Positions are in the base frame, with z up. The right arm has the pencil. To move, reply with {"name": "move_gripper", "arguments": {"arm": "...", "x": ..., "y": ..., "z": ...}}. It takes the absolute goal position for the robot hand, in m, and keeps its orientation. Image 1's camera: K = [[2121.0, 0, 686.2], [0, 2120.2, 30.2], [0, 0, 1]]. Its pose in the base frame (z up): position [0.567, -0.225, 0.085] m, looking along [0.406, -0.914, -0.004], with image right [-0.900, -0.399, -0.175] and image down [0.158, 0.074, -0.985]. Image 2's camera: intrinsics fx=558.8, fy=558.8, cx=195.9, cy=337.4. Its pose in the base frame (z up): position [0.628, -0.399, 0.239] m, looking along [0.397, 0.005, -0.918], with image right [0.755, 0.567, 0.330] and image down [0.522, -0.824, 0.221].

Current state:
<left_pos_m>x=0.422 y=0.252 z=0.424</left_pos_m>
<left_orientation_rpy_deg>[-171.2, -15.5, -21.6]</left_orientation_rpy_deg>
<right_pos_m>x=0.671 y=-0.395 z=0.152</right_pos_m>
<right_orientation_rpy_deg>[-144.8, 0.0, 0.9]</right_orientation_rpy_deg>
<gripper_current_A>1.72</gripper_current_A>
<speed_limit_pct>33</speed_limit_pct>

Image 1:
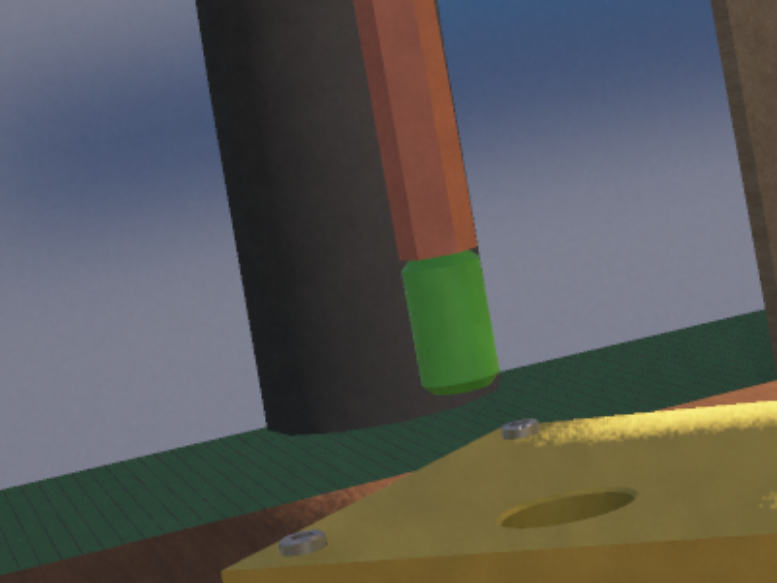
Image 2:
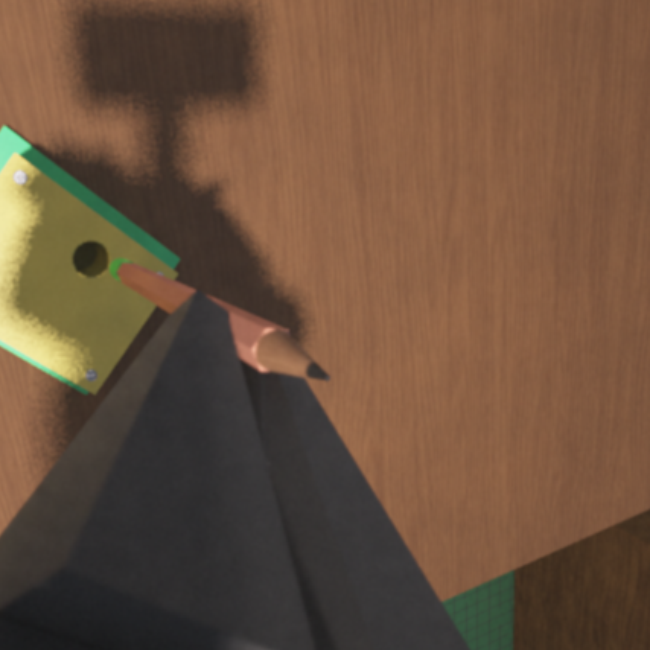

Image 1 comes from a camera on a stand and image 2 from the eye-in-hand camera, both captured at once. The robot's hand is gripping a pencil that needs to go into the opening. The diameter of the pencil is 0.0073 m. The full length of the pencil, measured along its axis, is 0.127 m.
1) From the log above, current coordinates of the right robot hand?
x=0.671 y=-0.395 z=0.152

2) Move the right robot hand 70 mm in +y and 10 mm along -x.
{"name": "move_gripper", "arguments": {"arm": "right", "x": 0.661, "y": -0.325, "z": 0.152}}

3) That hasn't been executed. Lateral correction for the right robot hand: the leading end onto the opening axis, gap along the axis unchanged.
{"name": "move_gripper", "arguments": {"arm": "right", "x": 0.664, "y": -0.398, "z": 0.152}}
